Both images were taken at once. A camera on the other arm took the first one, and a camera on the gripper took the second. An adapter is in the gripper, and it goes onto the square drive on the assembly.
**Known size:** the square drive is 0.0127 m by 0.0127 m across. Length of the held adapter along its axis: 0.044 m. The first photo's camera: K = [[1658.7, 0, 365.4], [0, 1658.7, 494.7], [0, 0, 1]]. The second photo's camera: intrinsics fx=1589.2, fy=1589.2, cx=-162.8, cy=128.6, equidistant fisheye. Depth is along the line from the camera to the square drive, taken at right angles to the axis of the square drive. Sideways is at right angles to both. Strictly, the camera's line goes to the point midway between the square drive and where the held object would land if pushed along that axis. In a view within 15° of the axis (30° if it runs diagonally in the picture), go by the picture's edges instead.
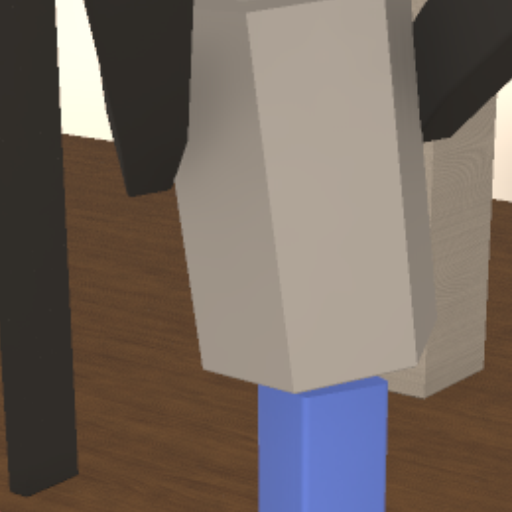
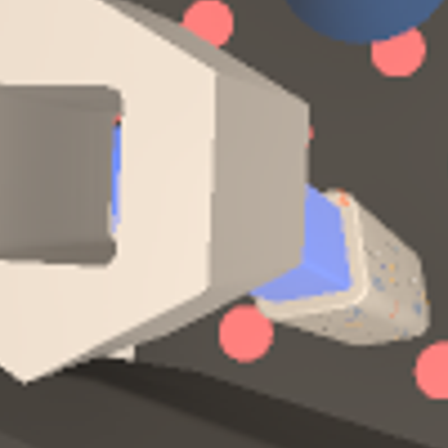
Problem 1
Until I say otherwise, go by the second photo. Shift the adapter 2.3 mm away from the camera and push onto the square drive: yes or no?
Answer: No. Swing the adapter's tail end 6 degrees up in the image and 5 degrees away from the camera, pivoting on its leading end. Twist it 13 degrees counterclockwise, as seen from its tail end. Then make that move, and push it straight on.
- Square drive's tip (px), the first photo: (322, 376)
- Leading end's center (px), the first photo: (322, 345)
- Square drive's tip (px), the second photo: (167, 178)
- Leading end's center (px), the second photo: (174, 179)
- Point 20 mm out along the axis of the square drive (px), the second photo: (108, 146)
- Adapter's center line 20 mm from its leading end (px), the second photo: (121, 177)
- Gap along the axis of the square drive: 4.9 mm
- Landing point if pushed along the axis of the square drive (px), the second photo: (187, 186)
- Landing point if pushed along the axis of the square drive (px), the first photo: (322, 382)
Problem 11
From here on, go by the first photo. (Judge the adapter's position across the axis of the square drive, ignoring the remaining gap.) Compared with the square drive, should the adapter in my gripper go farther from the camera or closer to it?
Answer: It should go farther from the camera.
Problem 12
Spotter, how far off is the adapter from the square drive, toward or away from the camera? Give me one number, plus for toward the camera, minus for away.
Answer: +2.3 mm
